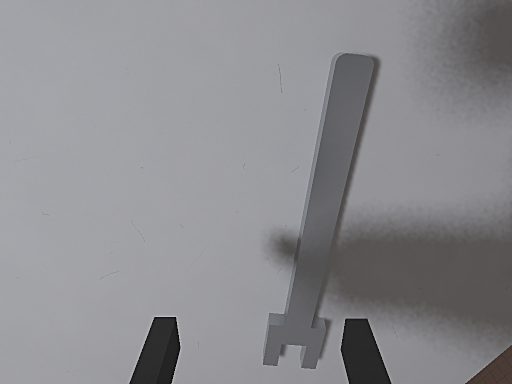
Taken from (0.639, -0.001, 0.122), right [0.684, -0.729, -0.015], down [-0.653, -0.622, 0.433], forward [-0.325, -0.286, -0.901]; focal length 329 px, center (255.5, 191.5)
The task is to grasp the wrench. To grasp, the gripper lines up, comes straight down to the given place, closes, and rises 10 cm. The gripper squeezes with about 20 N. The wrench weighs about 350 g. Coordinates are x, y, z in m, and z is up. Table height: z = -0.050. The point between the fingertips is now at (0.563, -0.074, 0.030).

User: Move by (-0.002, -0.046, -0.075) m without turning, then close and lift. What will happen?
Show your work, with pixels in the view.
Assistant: Open fingertips: (260, 273) and (361, 274)
Their height above the table: 0.005 m
Way in: clear.
The fingers overlap it by 0.006 m from their tips.
Width at the pads: 0.018 m
Once gripped, the pads press on it head-on.
Weight: about 350 g
Center of mass: (311, 255), 0.014 m horizontally from the middle of where it's gripped
The pads can hold that.
Answer: It's held firmly, and lifts cleanly.

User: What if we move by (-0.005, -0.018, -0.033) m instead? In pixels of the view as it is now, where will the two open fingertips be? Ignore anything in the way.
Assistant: (216, 303) and (343, 304)

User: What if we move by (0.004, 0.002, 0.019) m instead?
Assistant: (169, 369) and (361, 371)

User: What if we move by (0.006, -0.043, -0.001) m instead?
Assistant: (268, 372) and (420, 374)

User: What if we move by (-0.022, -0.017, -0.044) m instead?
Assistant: (197, 302) and (314, 303)

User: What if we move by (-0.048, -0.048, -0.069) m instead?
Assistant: (215, 321) and (311, 322)

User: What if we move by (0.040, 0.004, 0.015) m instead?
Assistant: (235, 298) and (446, 300)

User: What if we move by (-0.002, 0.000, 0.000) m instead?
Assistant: (175, 334) and (338, 336)
